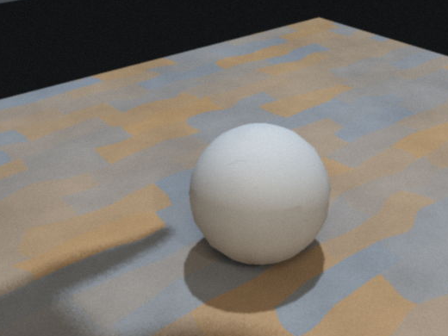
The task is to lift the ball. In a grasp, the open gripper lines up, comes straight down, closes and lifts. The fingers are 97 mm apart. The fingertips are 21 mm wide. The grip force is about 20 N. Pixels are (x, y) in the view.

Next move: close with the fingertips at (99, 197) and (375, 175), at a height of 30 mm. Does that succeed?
Yes.
